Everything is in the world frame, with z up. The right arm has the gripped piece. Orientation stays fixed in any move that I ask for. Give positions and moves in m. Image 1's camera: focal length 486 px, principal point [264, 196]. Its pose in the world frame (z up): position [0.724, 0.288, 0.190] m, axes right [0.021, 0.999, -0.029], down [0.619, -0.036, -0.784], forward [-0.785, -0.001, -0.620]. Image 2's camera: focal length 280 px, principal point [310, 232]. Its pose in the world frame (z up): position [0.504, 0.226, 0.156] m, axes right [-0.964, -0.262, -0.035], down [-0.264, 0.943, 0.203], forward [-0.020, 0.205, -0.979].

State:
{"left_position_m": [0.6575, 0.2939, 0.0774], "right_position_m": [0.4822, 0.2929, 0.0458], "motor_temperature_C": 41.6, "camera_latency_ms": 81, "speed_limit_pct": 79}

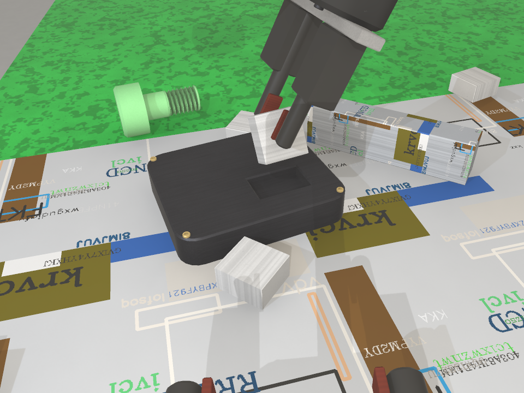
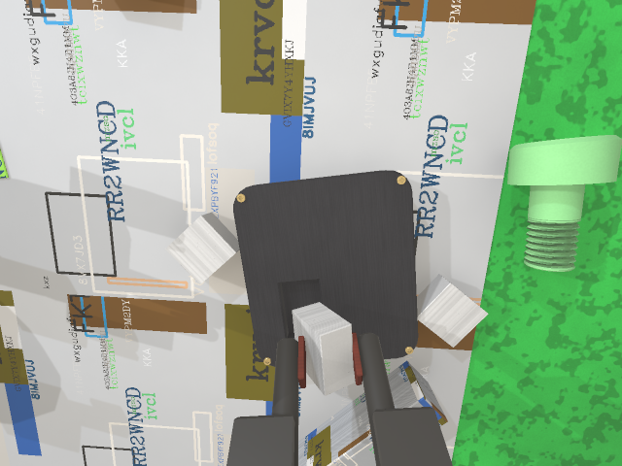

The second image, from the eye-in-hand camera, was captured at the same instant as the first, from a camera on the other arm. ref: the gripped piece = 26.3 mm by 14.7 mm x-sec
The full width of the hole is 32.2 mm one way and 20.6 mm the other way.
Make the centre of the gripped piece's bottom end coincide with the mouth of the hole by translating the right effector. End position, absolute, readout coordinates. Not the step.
[0.4867, 0.2899, 0.0328]
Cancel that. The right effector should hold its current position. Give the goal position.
[0.4822, 0.2929, 0.0458]
